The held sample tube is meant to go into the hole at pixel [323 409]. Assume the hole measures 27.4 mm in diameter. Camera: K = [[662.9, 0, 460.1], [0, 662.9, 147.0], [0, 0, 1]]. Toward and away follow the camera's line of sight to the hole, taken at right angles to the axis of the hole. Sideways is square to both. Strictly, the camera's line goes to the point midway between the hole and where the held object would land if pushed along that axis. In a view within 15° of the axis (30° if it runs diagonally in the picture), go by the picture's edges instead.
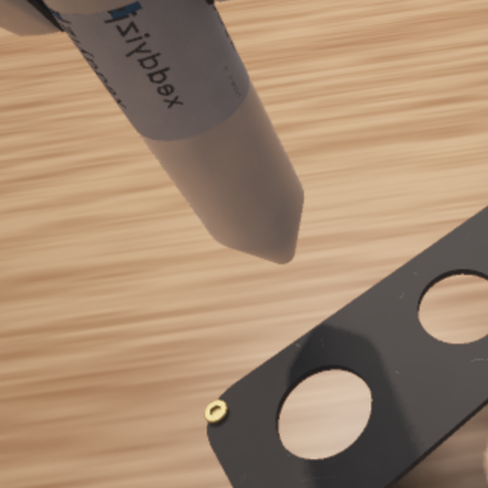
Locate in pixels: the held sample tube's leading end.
[284, 254]
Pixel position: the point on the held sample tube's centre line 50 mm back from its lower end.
[218, 143]
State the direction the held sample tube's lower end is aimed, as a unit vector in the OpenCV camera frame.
[0.12, 0.66, 0.74]
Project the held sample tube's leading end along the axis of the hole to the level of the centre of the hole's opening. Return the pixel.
[306, 304]
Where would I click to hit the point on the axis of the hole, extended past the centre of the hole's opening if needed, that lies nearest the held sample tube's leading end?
[299, 363]
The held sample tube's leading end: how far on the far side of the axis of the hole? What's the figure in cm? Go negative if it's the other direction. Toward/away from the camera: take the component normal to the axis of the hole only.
3.6
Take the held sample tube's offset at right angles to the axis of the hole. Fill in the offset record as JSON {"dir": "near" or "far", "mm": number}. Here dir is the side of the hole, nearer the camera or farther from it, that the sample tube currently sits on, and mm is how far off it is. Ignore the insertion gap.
{"dir": "far", "mm": 36}
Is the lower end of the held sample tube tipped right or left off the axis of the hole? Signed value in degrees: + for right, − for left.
3.6
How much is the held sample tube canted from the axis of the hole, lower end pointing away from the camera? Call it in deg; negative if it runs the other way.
4.0
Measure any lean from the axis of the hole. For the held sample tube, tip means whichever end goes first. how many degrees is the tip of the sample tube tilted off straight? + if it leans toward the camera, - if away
-4.0°
